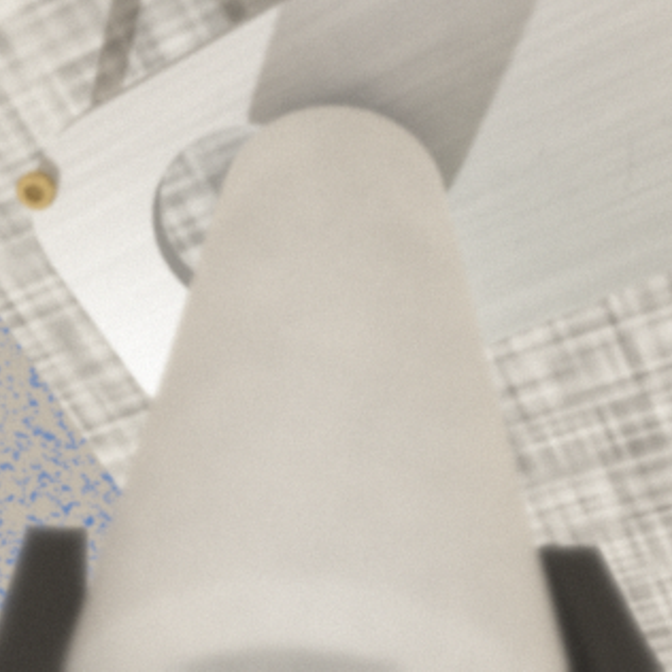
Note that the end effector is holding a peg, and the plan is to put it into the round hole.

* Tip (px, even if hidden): (332, 204)
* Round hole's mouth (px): (257, 226)
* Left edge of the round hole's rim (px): (152, 208)
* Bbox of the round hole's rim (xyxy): [152, 125, 366, 318]
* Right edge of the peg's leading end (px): (426, 219)
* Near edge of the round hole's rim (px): (272, 126)
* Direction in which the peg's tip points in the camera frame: [0.10, -0.38, 0.92]
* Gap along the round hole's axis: 3.2 mm
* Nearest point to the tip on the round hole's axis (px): (255, 236)
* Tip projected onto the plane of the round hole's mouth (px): (333, 194)
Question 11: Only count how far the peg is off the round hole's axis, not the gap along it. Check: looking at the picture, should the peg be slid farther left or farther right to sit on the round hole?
Farther left
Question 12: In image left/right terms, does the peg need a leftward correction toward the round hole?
Yes
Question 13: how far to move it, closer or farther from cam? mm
farther, 6.5 mm
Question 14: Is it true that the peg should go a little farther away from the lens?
Yes
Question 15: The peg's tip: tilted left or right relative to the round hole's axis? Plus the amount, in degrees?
1° left
